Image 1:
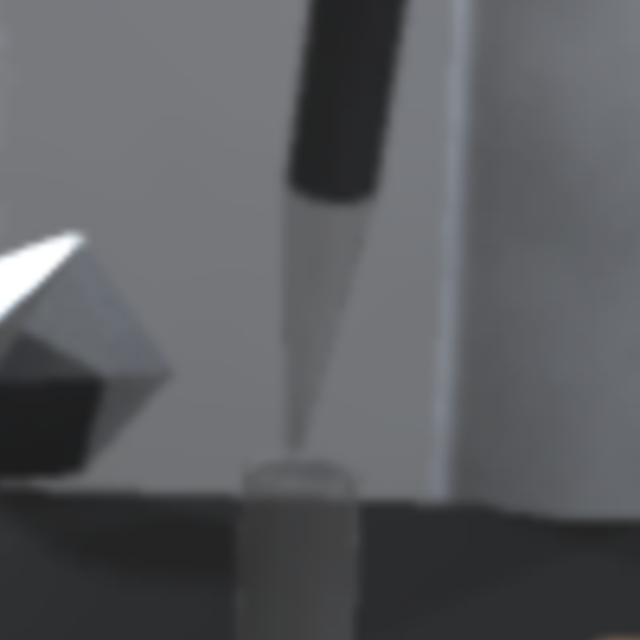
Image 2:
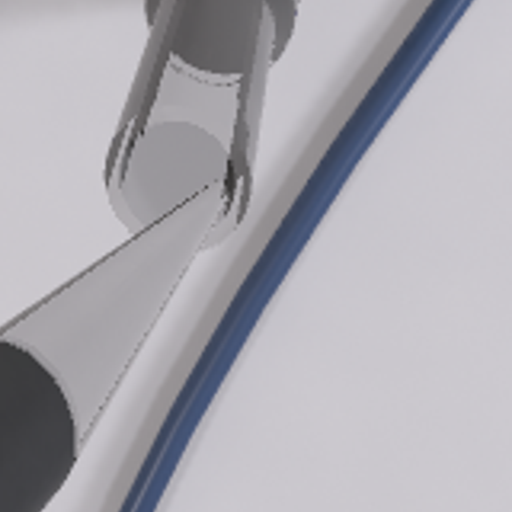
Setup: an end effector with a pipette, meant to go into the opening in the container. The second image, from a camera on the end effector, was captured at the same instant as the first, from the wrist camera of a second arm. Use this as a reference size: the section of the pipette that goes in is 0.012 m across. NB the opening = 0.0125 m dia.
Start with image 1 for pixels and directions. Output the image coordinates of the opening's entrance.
[302, 470]
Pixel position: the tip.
[293, 447]
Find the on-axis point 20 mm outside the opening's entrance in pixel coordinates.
[309, 327]
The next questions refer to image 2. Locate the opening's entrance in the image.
[177, 179]
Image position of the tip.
[218, 193]
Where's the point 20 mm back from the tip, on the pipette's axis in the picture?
[131, 287]
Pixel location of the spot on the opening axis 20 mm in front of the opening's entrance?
[151, 285]
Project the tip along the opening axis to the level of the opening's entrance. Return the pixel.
[220, 183]
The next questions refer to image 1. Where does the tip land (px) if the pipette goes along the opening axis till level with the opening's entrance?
[292, 462]
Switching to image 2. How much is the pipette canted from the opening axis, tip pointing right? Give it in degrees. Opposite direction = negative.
+18
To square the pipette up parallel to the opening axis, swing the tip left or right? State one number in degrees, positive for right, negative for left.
-18
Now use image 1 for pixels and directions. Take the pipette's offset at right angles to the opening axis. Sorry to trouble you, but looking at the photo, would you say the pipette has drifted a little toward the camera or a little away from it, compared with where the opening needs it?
away
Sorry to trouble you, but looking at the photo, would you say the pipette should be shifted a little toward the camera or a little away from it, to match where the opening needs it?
toward
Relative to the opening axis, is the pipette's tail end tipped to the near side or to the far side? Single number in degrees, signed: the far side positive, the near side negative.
-18
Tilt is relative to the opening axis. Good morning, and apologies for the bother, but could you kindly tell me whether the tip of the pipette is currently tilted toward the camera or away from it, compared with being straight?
Away
